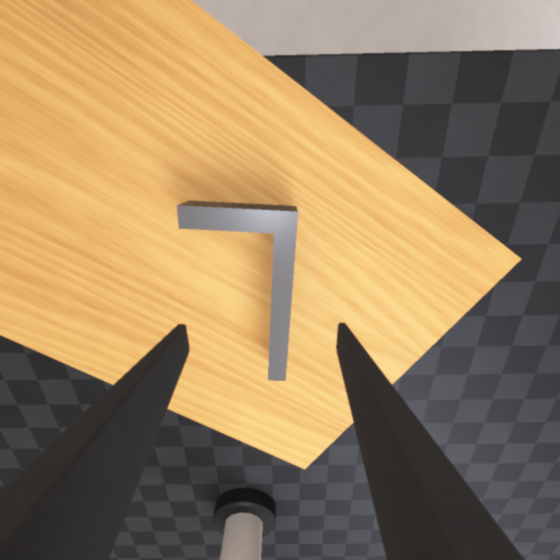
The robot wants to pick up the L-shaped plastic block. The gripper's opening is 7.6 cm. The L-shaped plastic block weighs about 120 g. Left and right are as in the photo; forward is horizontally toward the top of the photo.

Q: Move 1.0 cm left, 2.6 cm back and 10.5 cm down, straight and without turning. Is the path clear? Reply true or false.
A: true
